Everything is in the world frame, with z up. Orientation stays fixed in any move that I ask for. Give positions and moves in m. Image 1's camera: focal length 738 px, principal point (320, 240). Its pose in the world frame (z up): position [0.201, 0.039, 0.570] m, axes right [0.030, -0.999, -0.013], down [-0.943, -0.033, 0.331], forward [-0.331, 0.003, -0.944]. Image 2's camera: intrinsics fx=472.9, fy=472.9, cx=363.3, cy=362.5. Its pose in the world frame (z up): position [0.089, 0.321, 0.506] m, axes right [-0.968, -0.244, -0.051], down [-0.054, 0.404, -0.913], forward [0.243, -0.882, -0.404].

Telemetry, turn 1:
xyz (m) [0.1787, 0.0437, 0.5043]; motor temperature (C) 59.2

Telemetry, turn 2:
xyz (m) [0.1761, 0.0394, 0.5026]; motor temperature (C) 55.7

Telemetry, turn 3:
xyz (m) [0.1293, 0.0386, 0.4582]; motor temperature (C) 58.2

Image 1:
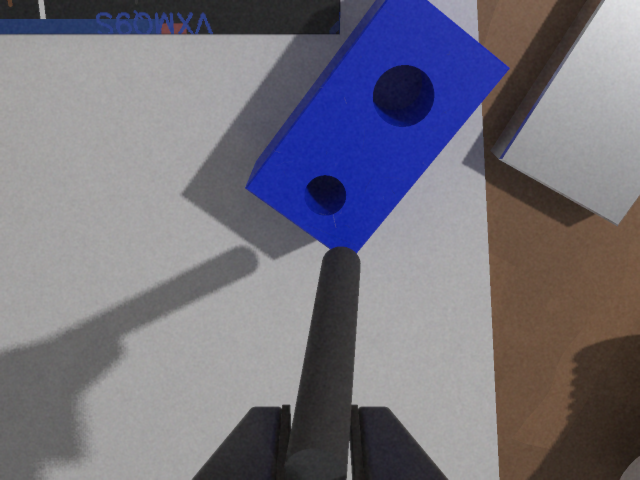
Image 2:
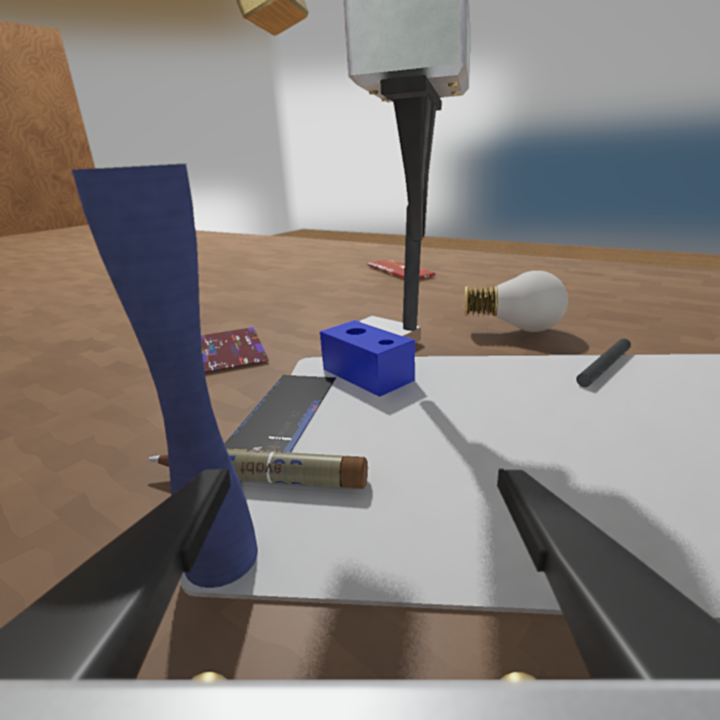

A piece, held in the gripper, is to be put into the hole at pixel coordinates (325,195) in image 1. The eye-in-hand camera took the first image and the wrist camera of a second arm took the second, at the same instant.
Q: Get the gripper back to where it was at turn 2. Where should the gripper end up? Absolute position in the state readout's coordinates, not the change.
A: [0.1761, 0.0394, 0.5026]
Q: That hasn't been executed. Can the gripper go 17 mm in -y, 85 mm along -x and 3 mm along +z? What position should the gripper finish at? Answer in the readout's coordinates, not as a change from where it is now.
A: [0.0443, 0.0216, 0.4612]
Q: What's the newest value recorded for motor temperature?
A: 58.2 C
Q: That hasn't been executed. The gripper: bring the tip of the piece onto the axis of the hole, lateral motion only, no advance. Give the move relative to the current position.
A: [0.0149, 0.0045, 0.0000]
